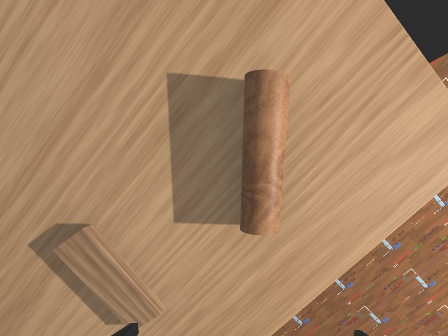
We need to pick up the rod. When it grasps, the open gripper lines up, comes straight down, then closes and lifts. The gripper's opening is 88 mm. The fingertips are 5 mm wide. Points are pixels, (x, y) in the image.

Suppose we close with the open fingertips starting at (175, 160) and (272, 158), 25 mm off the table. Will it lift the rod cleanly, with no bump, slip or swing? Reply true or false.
false
